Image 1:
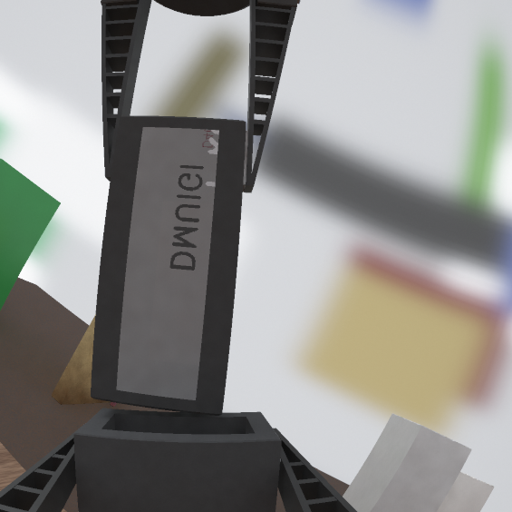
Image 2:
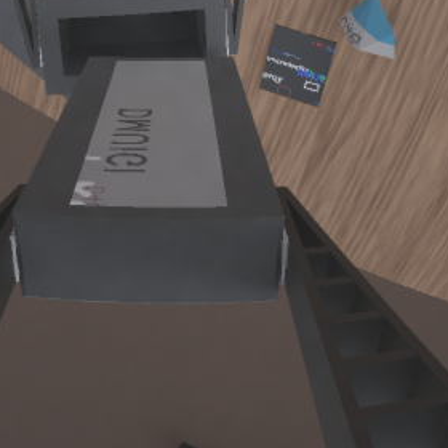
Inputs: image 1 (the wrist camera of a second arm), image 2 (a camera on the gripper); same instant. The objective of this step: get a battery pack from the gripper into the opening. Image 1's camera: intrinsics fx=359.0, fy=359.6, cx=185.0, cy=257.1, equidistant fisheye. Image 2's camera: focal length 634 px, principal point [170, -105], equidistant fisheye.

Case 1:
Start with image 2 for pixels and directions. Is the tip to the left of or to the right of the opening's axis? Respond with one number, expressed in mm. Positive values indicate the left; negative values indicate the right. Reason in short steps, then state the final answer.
Tip at [161, 84], opening at [133, 43]
Gap along the axis ≈ 4.7 mm
Pushed straight in, it lands at [160, 78]
Its miss has a component of 23.2 px to the right
Scale that way ≈ 3.18 px/mm
Offset = 23.2 / 3.18 = 7.3 mm
So: -7.3
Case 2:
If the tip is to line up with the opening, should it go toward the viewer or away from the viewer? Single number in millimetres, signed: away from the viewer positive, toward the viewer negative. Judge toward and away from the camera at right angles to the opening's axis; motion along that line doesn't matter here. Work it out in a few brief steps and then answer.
Image 2: tip at [161, 84], opening at [133, 43]
Image 1: tip at [158, 401], opening at [178, 424]
Let g be the gap along the axis, d the offset away from image 2's camera, and s the offset to the right in image 2
s ≈ 7.3 mm
In image 2 it looks 13.1 mm out along the axis: 0.34 g + 0.94 d - 0.05 s = 13.1
In image 1 it looks 8.2 mm out along the axis: 0.96 g + 0.29 d = 8.2
Solving: g = 4.7 mm, d = 12.6 mm
So: -12.6
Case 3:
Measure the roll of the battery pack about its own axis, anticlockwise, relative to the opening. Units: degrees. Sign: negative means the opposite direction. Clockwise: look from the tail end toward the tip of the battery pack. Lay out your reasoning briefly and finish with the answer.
Across its tip, its midline runs from [93, 83] to [229, 83]
Matched to the opening, that would run from [94, 86] to [229, 80]
So it's rolled about 3° clockwise
So: -3
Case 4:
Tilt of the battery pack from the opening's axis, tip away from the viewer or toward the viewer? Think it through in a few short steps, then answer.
If it were straight, the battery pack would be seen about 24° from end-on
It's seen about 18° from end-on
Its tail end leans 24 - 18 = 6° toward the viewer, so its tip points away from the viewer
So: Away
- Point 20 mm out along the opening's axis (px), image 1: [179, 363]
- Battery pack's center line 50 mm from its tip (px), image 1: [171, 259]
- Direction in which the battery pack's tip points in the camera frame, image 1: [-0.09, 0.99, -0.07]
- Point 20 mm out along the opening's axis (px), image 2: [134, 67]
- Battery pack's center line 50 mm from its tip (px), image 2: [156, 149]
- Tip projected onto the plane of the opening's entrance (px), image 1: [158, 413]
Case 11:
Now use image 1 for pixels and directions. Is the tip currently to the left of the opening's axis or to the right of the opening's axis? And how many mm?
Left, 6.8 mm
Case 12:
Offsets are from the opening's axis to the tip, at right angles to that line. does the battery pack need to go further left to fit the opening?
no
